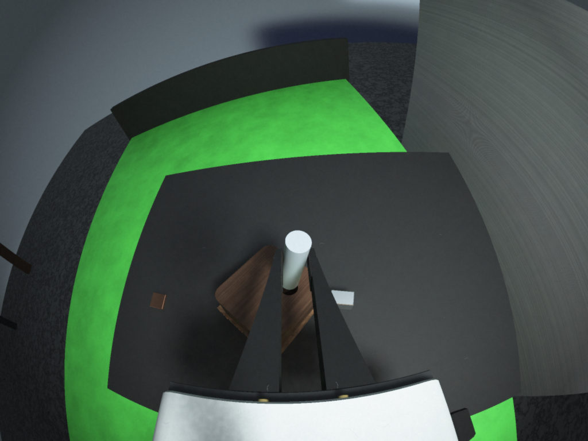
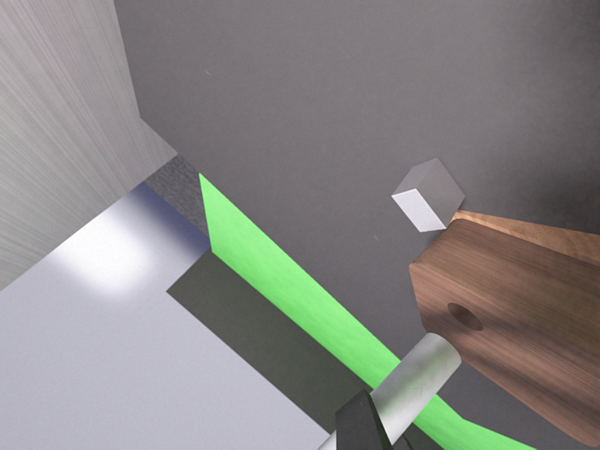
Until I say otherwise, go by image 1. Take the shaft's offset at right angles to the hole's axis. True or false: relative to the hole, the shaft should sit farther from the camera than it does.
True
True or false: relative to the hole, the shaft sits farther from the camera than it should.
False
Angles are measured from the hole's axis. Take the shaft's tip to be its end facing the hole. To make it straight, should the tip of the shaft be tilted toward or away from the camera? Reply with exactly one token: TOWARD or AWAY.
TOWARD
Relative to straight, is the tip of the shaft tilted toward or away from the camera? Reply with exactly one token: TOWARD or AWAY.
AWAY
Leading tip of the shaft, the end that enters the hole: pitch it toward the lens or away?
Toward the lens
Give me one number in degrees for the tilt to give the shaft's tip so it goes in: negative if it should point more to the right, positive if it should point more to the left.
-6°
